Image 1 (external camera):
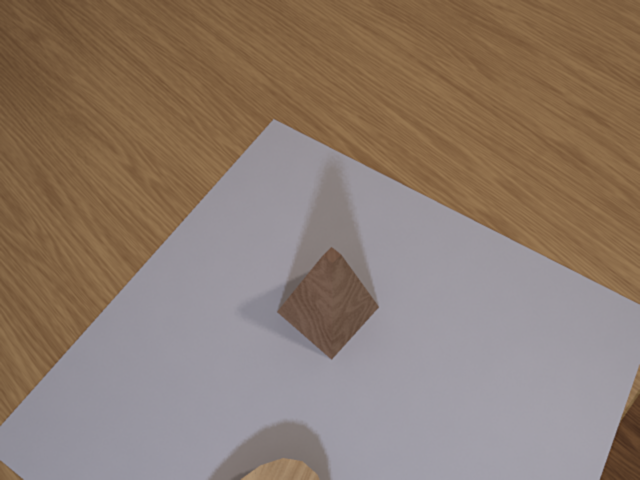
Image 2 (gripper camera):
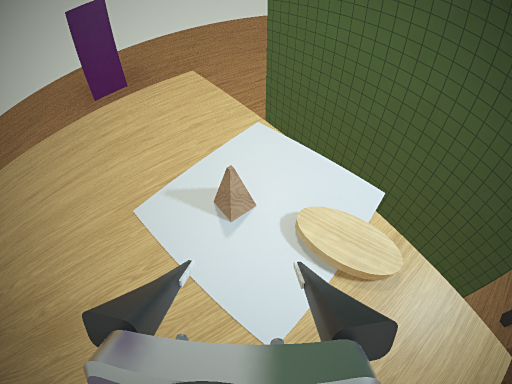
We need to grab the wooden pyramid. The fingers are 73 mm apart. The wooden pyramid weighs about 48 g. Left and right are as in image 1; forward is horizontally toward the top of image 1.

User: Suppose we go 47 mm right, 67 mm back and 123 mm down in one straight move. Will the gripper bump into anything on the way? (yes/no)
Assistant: no
